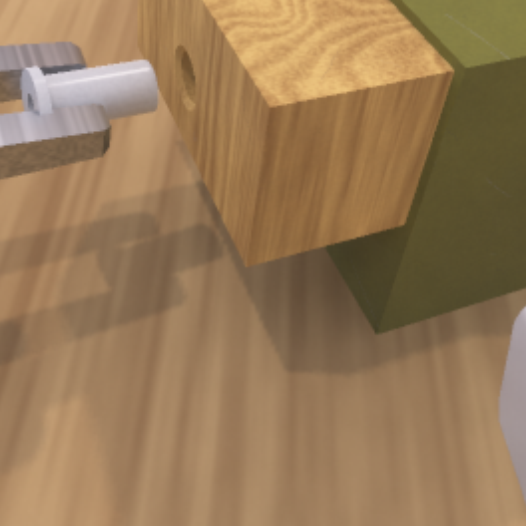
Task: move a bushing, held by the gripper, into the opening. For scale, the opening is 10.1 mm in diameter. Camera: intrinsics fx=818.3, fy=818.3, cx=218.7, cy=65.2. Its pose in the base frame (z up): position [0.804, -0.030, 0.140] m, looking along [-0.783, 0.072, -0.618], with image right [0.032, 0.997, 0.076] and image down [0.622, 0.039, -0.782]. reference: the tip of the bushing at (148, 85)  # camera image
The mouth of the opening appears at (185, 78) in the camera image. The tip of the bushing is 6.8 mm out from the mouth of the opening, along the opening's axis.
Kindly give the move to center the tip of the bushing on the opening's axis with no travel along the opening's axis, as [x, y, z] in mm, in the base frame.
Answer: [0.6, 0.2, 0.9]
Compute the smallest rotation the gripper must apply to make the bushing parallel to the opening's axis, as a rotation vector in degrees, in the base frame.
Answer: [4, 1, -4]
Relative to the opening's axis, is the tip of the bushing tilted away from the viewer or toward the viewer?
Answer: away
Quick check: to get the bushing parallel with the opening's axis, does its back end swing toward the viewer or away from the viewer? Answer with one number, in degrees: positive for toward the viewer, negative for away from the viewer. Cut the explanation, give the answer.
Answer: -6
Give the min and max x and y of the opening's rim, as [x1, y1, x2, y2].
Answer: [176, 50, 194, 105]
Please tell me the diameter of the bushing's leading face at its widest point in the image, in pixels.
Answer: 53 px
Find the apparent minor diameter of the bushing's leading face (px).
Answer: 18 px
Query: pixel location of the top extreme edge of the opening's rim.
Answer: (180, 50)
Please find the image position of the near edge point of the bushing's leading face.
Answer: (157, 84)
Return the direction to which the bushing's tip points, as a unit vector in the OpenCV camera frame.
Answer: [0.90, -0.15, 0.42]
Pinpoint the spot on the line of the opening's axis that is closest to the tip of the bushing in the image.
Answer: (149, 84)
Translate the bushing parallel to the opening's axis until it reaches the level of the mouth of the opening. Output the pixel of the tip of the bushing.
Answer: (183, 79)
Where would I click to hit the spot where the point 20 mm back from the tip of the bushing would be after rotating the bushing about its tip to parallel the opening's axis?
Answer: (37, 105)
